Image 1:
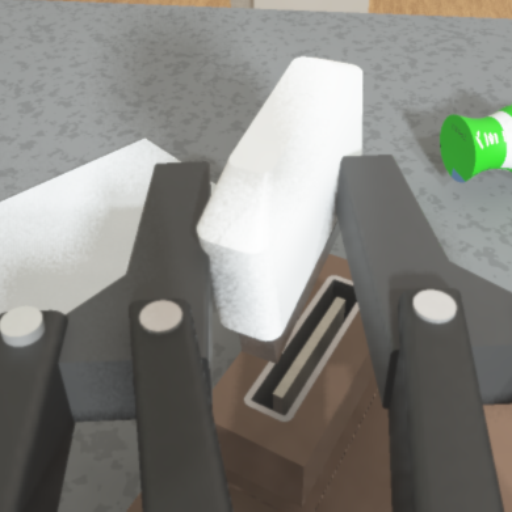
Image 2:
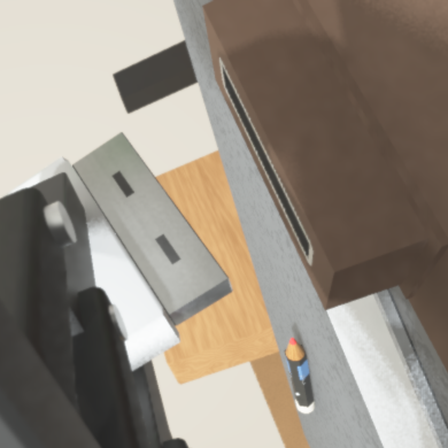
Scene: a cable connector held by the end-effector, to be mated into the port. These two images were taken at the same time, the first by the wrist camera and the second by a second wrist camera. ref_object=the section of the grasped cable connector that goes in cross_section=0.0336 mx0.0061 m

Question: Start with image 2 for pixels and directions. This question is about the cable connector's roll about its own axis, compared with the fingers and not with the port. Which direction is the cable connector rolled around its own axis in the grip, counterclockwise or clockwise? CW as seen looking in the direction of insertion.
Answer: Clockwise

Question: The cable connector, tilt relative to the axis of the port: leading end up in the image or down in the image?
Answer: Up

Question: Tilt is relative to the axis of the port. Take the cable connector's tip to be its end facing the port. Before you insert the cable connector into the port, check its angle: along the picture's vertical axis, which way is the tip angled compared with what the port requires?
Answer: Up

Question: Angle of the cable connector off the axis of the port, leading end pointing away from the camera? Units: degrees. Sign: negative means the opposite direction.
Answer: +6.1

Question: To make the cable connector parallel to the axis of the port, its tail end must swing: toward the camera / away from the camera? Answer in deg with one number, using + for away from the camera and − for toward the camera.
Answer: +6.1

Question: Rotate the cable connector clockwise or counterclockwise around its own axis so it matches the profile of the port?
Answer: Clockwise

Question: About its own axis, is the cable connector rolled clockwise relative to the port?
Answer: No

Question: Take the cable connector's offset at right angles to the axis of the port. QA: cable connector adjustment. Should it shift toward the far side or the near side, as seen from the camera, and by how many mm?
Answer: Near side, 1.9 mm

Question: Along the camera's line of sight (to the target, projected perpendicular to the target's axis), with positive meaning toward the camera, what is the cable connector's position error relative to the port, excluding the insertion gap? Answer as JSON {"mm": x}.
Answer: {"mm": -1.9}
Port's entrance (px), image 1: (311, 340)
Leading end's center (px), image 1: (299, 277)
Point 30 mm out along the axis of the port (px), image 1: (319, 211)
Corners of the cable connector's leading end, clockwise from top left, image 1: (318, 204), (349, 212), (277, 364), (242, 352)
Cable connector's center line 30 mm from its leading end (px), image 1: (287, 151)
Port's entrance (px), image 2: (263, 157)
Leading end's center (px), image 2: (174, 206)
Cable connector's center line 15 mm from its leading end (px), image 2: (98, 255)
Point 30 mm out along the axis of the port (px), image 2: (88, 229)
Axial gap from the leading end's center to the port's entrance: 15.4 mm
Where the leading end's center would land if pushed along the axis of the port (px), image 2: (266, 169)
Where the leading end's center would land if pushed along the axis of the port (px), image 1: (297, 338)

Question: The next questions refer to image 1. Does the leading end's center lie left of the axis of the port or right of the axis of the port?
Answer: Left

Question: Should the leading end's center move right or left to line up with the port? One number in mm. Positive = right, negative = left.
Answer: +2.7
